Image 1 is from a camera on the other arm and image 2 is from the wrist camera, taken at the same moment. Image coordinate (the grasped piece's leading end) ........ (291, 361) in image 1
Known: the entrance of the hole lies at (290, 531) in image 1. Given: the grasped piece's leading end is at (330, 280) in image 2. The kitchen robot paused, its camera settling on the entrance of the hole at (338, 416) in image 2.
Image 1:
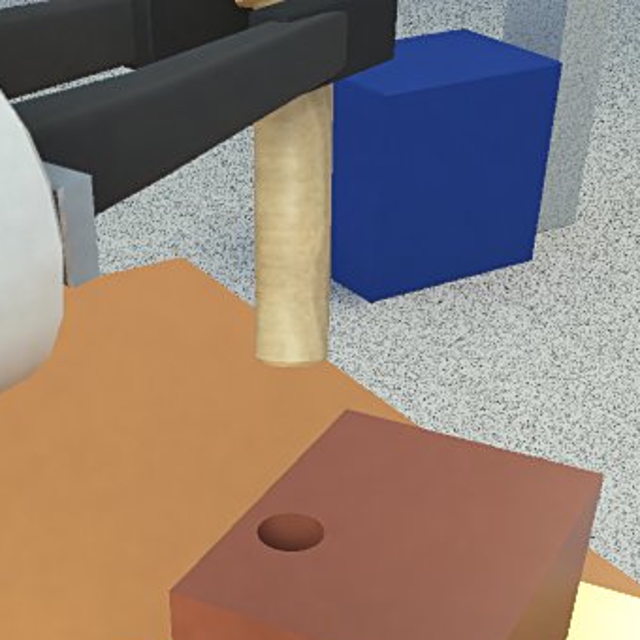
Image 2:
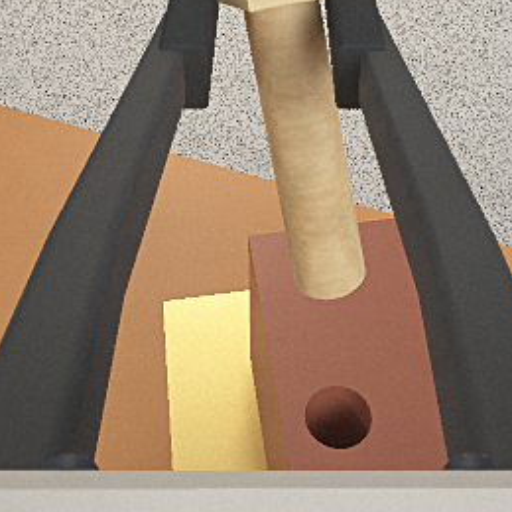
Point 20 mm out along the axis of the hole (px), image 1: (292, 460)
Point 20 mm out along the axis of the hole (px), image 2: (341, 360)
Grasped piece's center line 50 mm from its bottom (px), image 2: (294, 77)
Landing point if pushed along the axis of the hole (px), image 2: (325, 404)
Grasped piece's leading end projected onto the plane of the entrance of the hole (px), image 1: (288, 522)
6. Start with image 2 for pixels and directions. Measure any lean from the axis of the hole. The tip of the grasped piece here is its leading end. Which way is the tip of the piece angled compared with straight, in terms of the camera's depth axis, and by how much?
Toward the camera, 12°
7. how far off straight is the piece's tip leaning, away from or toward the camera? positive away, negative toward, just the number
-12°
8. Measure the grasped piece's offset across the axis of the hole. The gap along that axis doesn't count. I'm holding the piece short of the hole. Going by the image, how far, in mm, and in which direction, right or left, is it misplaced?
3 mm, left
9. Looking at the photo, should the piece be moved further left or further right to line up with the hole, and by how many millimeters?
Further right, 3 mm
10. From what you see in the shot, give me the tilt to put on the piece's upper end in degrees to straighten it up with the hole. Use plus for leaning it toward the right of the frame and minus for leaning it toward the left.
11°
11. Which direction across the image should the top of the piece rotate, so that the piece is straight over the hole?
Right
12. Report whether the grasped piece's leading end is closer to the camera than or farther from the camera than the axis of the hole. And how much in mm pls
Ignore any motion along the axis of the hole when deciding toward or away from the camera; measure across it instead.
Farther, 3 mm
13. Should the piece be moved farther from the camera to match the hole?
No
